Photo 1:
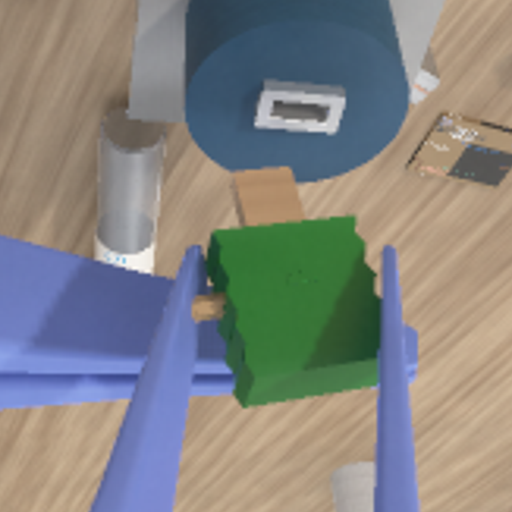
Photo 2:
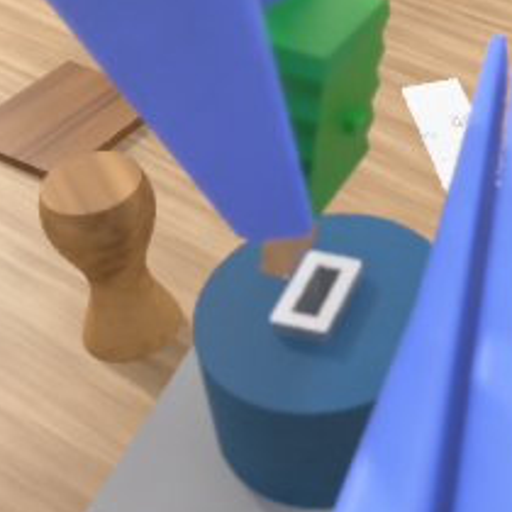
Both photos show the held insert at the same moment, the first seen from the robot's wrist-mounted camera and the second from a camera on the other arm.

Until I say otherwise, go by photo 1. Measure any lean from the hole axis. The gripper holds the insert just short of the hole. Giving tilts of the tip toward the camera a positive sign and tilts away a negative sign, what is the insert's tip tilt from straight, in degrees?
+10°

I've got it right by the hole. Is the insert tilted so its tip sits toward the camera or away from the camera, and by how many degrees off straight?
Tip toward the camera, 10°

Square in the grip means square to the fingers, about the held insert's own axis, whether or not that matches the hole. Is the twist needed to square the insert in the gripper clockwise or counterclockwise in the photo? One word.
counterclockwise

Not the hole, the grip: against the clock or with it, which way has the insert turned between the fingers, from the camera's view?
with

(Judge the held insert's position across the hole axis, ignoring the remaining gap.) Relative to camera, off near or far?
Near
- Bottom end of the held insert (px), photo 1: [259, 175]
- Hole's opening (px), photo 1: [300, 112]
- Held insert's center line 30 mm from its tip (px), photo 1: [307, 343]
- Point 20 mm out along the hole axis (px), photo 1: [310, 200]
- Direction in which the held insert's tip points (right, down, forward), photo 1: [-0.27, -0.86, 0.43]
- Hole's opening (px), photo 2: [317, 289]
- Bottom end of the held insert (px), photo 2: [288, 256]
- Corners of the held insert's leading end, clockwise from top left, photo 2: [289, 234], [313, 241], [286, 279], [261, 271]
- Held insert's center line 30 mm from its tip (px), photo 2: [311, 59]
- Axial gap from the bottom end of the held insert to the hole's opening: 15 mm
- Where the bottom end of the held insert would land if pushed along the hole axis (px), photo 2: [299, 329]
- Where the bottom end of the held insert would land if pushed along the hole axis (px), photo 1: [255, 110]

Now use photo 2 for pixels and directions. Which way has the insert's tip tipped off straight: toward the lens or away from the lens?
Toward the lens, by 7°.

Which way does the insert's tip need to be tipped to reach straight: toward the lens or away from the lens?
Away from the lens, by 7°.
